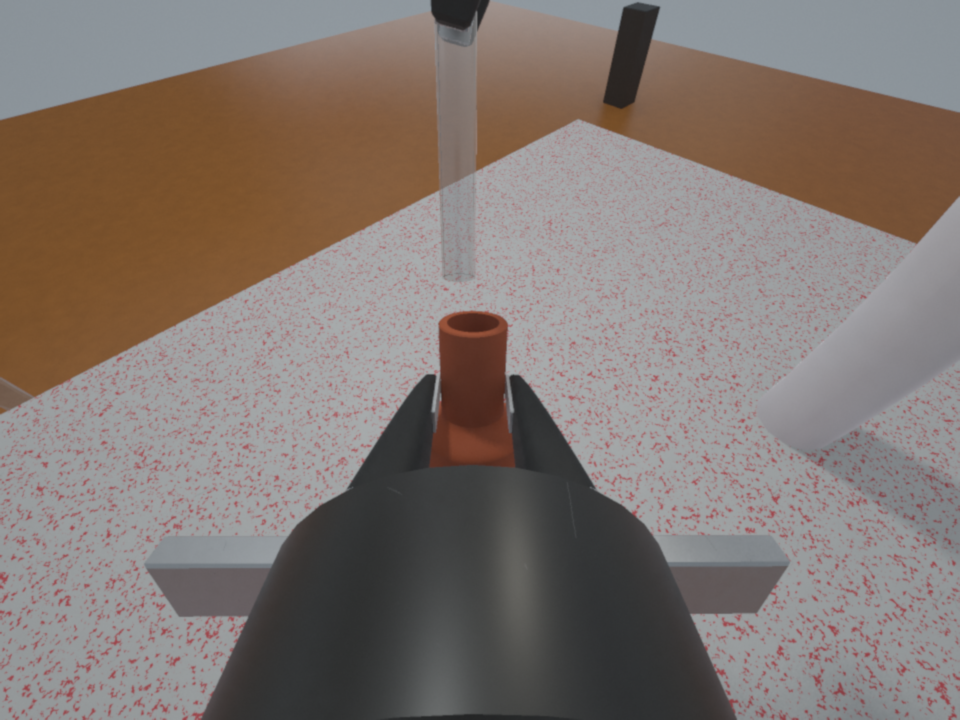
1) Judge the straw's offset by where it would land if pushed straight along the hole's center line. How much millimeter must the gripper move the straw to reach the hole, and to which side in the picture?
4.2 mm to the right
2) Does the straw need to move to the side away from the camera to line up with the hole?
No
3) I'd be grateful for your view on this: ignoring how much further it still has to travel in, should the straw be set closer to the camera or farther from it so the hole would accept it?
closer
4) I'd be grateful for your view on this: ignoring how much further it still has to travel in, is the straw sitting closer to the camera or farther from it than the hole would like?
farther
